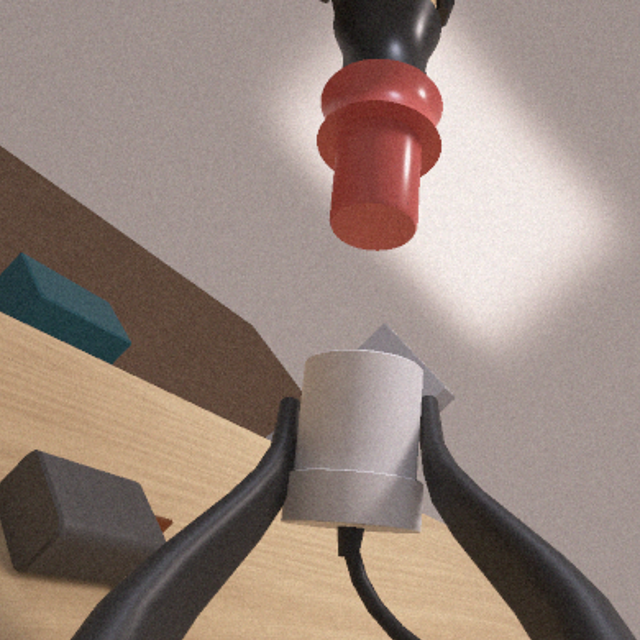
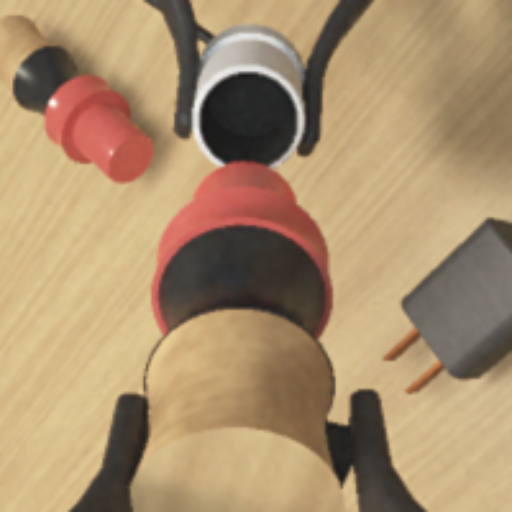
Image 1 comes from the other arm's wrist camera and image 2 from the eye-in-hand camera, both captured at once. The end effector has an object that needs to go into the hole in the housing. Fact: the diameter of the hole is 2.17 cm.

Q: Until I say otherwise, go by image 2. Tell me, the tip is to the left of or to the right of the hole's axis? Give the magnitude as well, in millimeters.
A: 0 mm

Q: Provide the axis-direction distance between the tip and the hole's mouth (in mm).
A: 37

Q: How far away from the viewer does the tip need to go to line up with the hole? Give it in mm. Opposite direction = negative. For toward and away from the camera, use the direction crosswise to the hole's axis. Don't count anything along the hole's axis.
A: -6

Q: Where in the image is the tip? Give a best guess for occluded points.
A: (244, 209)

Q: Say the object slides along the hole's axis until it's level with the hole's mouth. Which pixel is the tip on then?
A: (247, 148)

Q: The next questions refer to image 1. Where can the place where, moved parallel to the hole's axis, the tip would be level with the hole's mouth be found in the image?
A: (360, 375)

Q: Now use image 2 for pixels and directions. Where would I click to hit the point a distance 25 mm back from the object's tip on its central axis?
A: (242, 271)

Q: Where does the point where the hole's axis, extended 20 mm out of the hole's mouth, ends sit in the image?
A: (247, 151)

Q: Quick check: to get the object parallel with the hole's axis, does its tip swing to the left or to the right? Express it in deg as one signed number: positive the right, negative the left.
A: 0

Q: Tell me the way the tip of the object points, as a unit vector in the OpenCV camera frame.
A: [0.01, -0.58, 0.81]

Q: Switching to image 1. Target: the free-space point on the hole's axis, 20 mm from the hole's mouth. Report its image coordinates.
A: (371, 282)

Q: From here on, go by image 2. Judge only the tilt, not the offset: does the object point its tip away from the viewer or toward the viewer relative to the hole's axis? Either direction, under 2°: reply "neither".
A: toward

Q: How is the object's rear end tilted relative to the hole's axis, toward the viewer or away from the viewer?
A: away

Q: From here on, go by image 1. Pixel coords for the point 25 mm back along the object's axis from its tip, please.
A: (379, 141)

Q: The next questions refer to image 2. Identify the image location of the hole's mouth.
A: (248, 122)

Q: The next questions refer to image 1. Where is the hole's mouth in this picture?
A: (364, 367)

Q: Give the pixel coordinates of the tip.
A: (373, 228)
